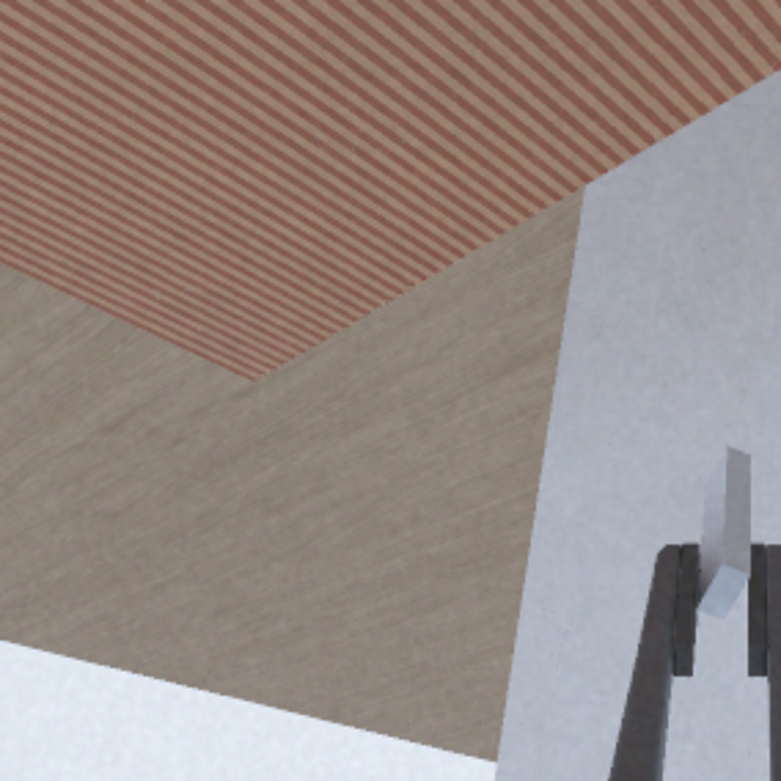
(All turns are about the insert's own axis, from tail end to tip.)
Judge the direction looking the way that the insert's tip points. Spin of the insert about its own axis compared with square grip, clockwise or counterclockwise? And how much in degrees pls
26° clockwise
